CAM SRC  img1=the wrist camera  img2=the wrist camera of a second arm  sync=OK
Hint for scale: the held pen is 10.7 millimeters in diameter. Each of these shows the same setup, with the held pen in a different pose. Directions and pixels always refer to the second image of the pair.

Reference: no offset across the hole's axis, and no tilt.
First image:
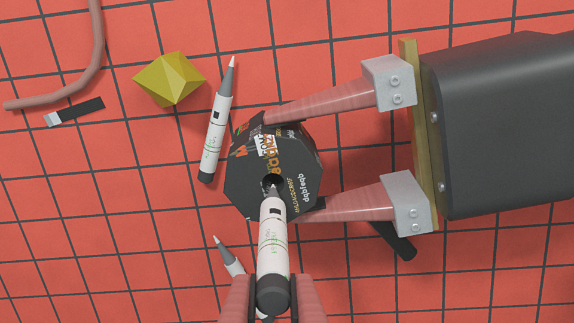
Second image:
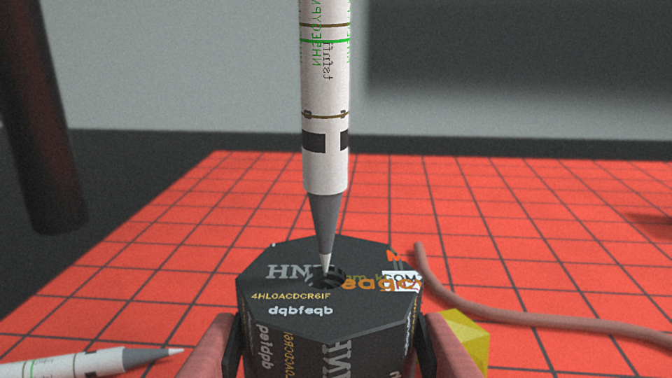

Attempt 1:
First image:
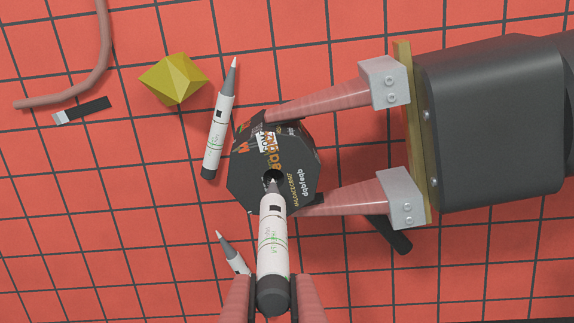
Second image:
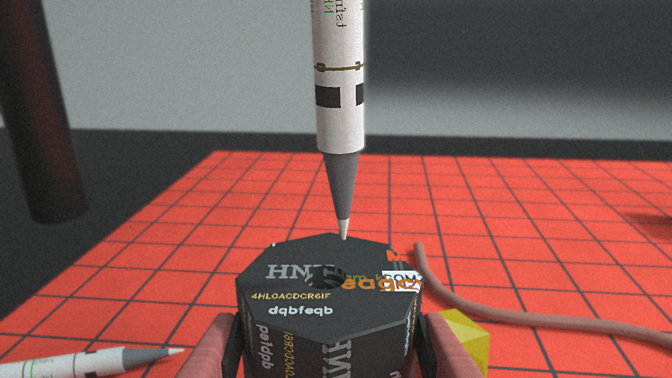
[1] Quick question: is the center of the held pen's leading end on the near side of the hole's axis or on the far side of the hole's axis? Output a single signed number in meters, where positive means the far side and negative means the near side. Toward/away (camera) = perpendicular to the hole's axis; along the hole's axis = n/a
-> -0.0007
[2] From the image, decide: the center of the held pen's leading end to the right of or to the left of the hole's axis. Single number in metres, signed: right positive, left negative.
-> 0.0046
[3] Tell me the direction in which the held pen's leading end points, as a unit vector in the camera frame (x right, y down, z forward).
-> [0.04, 0.91, 0.42]
